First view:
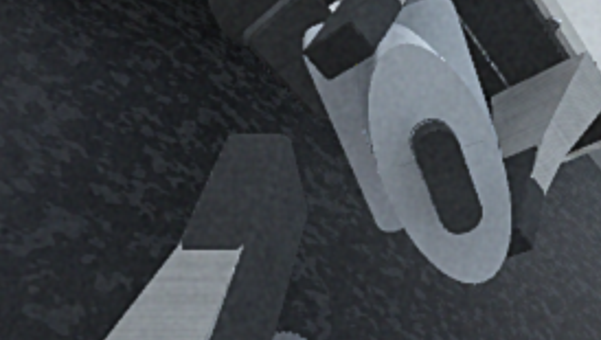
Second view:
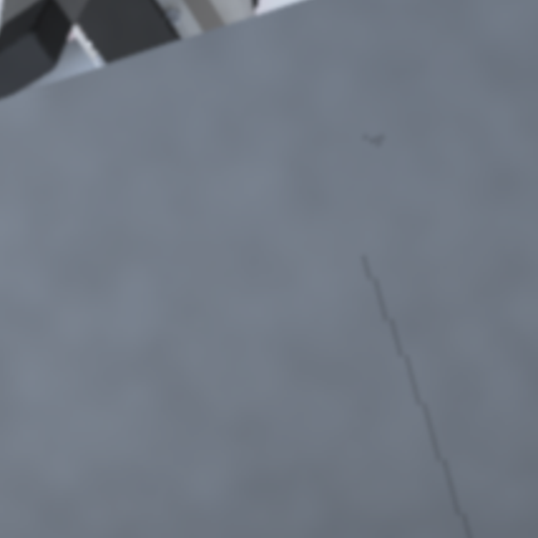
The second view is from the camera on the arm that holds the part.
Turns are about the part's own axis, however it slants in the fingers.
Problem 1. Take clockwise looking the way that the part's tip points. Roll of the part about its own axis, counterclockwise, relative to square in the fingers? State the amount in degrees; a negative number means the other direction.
18.0
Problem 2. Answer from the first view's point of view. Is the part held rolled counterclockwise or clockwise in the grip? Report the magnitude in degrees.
clockwise, 18.0°
